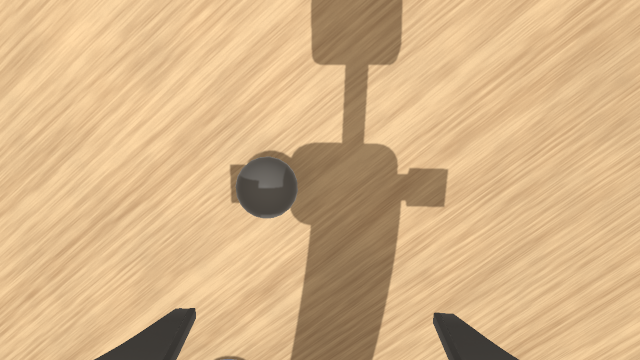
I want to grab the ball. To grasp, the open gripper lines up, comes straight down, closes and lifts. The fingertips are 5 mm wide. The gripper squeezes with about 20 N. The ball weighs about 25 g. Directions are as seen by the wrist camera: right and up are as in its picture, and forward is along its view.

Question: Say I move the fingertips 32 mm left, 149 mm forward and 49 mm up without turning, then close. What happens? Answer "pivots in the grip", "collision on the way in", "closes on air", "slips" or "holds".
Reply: holds

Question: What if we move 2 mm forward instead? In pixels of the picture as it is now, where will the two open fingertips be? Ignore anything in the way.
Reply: (198, 310) and (431, 315)

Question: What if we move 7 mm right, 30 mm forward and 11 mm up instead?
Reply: (231, 266) and (431, 270)

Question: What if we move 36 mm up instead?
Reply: (196, 216) and (432, 221)

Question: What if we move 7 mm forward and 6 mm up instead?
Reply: (201, 291) and (428, 296)
